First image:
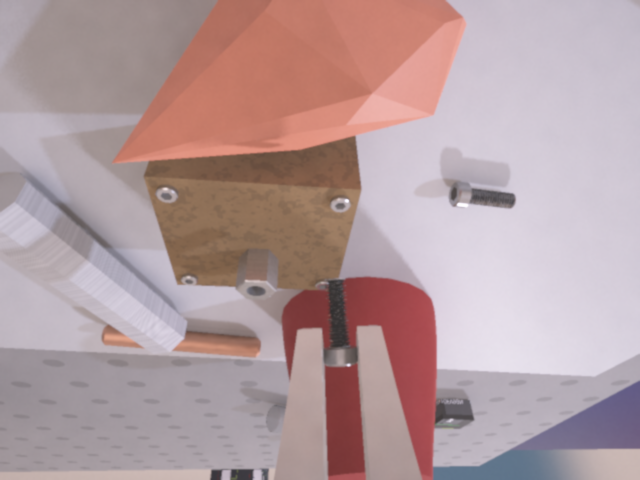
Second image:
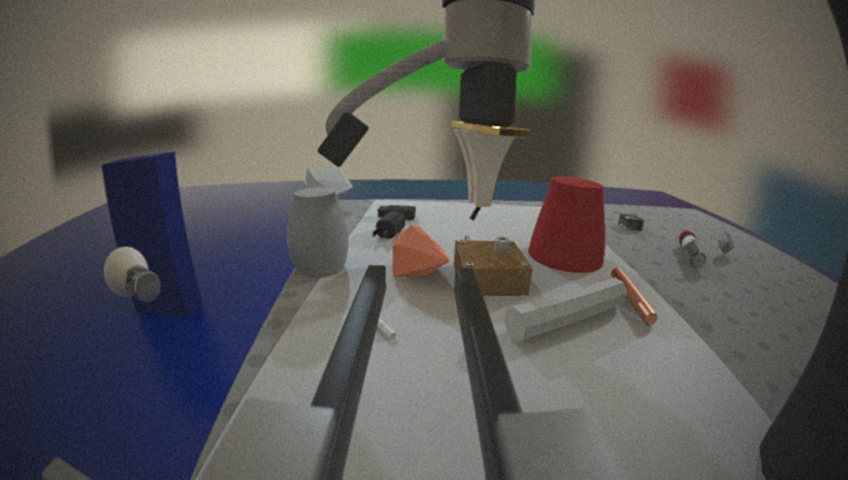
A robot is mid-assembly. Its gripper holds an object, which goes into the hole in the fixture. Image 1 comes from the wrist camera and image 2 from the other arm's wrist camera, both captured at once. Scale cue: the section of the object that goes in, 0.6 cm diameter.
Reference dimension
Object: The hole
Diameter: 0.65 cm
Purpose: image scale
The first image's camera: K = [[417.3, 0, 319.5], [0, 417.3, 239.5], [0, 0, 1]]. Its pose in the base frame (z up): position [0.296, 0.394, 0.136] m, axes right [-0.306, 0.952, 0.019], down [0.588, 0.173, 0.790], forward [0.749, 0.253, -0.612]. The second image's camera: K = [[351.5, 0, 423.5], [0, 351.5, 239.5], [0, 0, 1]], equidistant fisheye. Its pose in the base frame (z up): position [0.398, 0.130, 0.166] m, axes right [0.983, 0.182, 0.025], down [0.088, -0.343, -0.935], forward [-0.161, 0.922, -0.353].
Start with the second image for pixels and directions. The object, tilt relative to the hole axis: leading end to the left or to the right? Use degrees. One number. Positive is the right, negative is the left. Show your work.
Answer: Leading end at [471, 219]
10 mm back along its center line: [477, 210]
If it were straight, that would be at [472, 208]
The difference has a component of 5.1 px to the right
At about 1.13 px/mm, that's 5.1 / 1.13 = 4.5 mm
Its back end leans asin(4.5 / 10) = 27° that way, so its leading end points to the left
Answer: -27

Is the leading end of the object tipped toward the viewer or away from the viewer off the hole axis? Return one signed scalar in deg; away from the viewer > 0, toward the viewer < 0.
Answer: -13

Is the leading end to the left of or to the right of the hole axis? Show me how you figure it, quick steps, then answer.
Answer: Leading end at [471, 219], hole at [502, 238]
Gap along the axis ≈ 9.4 mm
Pushed straight in, it lands at [470, 229]
Its miss has a component of 32.7 px to the left
Scale that way ≈ 1.14 px/mm
Offset = 32.7 / 1.14 = 28.7 mm
Answer: Left

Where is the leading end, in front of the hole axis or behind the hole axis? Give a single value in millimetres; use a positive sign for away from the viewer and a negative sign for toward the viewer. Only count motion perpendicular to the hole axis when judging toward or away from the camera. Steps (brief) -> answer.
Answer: The second image: leading end at [471, 219], hole at [502, 238]
The first image: leading end at [335, 278], hole at [256, 291]
Let g be the gap along the axis, d the offset away from the second image's camera, and s the offset to the right in the second image
s ≈ -28.6 mm
In the second image it looks 14.0 mm out along the axis: 0.94 g + 0.33 d + 0.02 s = 14.0
In the first image it looks 21.2 mm across the axis (right is positive): 0.99 d - 0.16 s = 21.2
Solving: g = 9.6 mm, d = 16.8 mm
Answer: +16.8
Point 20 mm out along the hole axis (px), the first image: [251, 348]
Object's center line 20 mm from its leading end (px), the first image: [340, 352]
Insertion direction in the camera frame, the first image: [-0.02, -0.79, 0.61]
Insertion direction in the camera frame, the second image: [-0.03, 0.94, 0.35]
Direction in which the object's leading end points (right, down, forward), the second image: [-0.50, 0.84, 0.20]
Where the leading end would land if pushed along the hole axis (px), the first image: [333, 251]

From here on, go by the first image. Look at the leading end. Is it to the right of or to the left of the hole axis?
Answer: Right
